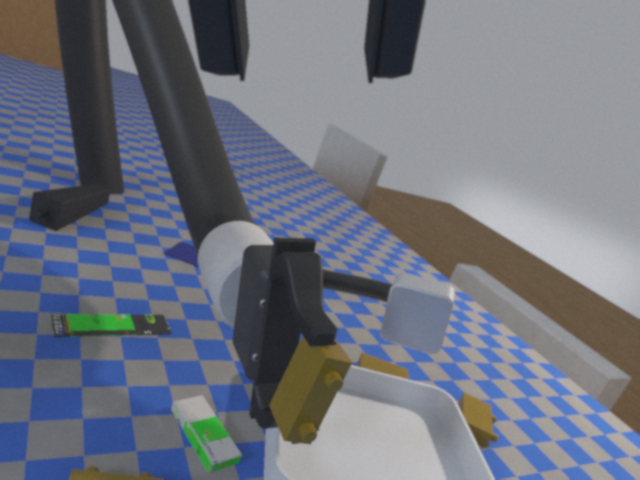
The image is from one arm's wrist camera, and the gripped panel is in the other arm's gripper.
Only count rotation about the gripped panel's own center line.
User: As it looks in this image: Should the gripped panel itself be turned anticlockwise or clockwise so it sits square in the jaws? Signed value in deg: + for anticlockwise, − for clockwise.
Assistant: 16.4
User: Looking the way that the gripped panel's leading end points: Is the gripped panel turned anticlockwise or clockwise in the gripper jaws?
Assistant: anticlockwise
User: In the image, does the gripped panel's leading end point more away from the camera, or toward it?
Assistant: toward
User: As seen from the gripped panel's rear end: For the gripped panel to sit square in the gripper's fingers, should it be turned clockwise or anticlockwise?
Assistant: clockwise
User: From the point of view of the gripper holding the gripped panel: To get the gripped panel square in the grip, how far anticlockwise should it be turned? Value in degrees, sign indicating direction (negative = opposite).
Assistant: -16.4
